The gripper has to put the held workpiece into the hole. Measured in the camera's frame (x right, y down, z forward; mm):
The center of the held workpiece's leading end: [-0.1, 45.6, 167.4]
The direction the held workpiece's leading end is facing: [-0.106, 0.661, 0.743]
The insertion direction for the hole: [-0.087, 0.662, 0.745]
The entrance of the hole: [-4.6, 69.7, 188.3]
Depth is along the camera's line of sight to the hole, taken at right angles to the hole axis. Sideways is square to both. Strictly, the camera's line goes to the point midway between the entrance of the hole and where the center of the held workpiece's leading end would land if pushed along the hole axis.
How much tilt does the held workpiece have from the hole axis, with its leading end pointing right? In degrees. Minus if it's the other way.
-1

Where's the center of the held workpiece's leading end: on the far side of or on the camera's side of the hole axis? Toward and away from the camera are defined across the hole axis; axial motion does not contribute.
Far side

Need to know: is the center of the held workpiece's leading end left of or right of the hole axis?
Right
